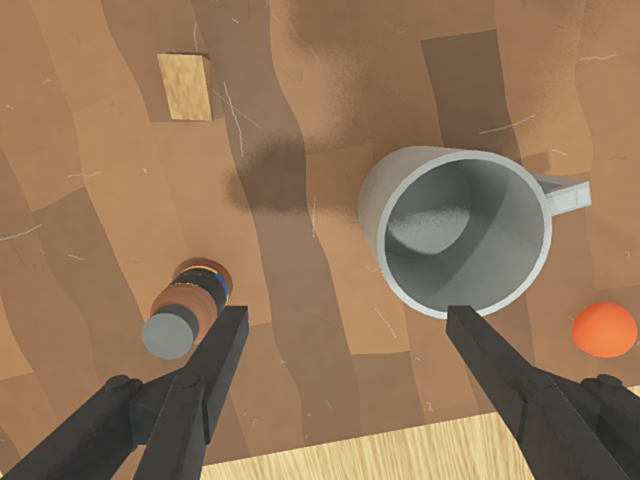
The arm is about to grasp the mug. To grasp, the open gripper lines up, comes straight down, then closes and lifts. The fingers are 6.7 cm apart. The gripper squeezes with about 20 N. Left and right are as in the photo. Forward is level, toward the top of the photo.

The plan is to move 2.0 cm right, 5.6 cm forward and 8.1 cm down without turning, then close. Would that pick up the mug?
No

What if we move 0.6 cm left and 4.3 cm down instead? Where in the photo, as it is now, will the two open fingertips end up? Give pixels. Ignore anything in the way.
(250, 276) and (401, 276)

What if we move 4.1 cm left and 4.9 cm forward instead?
(107, 173) and (327, 173)
